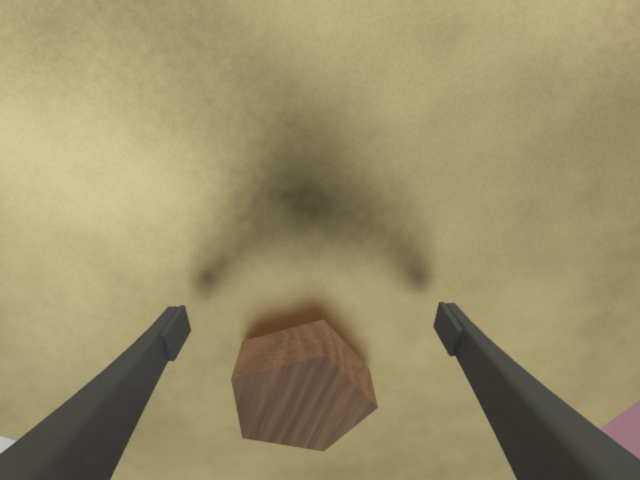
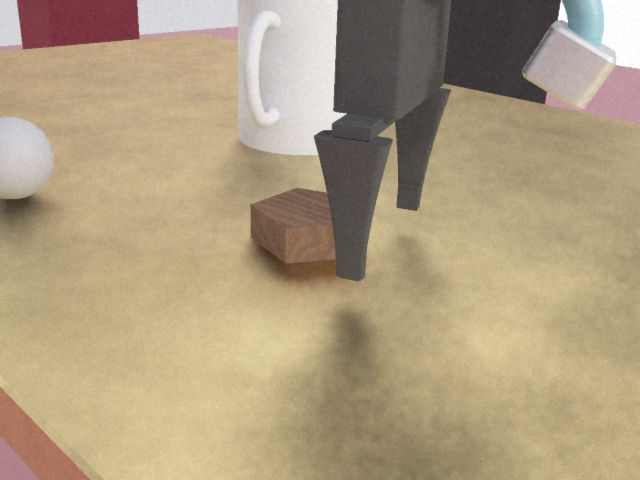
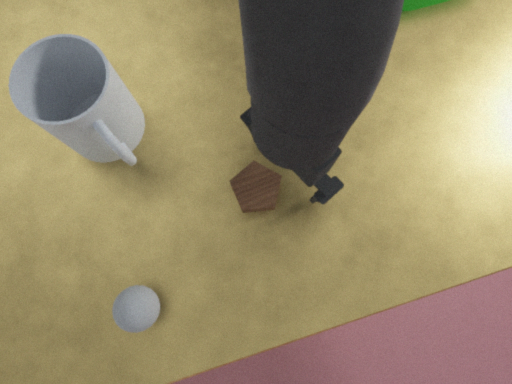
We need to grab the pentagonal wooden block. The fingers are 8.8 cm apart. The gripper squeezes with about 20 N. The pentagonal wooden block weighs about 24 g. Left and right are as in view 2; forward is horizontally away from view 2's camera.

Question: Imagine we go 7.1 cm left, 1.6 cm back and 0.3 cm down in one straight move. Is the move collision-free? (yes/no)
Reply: no
